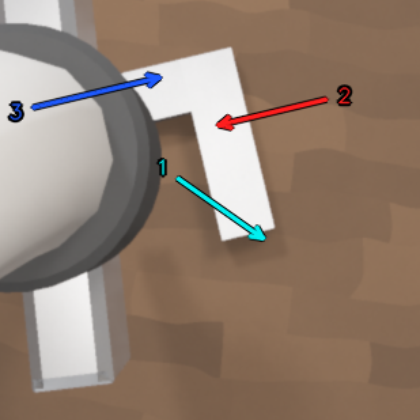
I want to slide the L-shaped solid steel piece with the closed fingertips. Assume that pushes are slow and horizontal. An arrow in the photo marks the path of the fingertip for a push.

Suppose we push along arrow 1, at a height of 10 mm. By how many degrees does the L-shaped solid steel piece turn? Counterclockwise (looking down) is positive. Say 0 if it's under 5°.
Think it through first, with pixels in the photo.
The push goes from (178, 178) to (262, 238).
In the photo, it goes mostly right.
The center of mass is at (206, 130).
The push's line passes below the center of mass.
Pushing right, below the center of mass, turns it counterclockwise.
Answer: 20
